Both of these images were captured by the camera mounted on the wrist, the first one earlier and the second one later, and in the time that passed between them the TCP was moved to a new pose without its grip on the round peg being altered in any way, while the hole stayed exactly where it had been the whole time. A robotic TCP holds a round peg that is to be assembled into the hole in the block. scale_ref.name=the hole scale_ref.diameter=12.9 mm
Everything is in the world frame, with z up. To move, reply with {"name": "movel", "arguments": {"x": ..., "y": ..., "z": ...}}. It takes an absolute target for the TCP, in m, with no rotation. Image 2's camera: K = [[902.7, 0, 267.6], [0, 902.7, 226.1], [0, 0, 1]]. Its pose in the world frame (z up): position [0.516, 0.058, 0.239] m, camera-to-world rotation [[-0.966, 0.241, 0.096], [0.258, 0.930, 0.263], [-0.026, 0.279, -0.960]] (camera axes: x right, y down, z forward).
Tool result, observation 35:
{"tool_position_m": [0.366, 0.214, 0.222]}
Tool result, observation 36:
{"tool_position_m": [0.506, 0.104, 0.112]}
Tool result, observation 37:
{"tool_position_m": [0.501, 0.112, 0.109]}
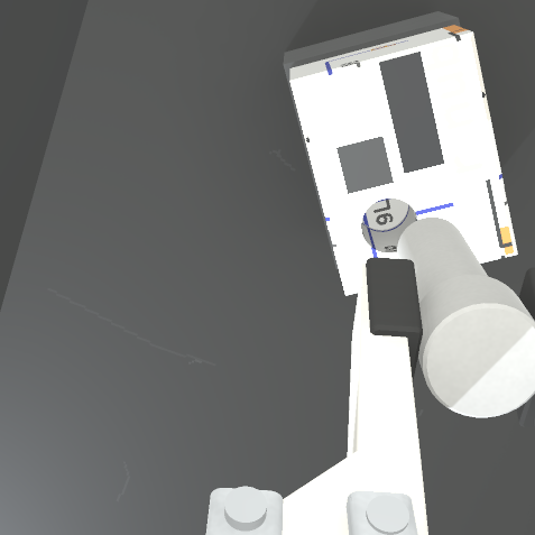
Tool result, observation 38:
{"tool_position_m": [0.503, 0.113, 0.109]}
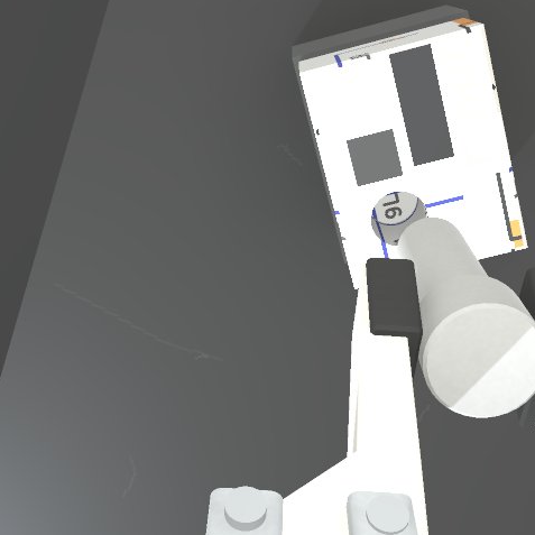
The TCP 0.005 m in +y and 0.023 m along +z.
{"name": "movel", "arguments": {"x": 0.503, "y": 0.118, "z": 0.132}}

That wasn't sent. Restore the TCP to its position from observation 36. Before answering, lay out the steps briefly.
Now at [0.503, 0.113, 0.109]
Move by [0.003, -0.009, 0.003]
x: 0.503 + 0.003 = 0.506
y: 0.113 - 0.009 = 0.104
z: 0.109 + 0.003 = 0.112
Final answer: {"name": "movel", "arguments": {"x": 0.506, "y": 0.104, "z": 0.112}}
